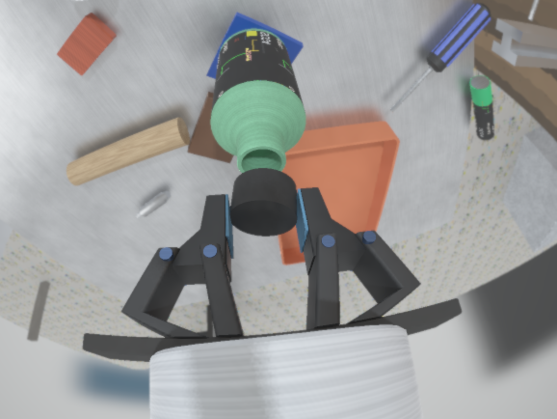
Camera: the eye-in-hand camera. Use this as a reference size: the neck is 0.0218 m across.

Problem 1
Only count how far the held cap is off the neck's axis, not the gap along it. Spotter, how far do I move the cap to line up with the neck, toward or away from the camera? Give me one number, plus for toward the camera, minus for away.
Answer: +2.4 mm
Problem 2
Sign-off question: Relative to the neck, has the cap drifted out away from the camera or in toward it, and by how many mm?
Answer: Out away from the camera, 2.4 mm
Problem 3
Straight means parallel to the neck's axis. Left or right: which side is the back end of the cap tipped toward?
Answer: Left
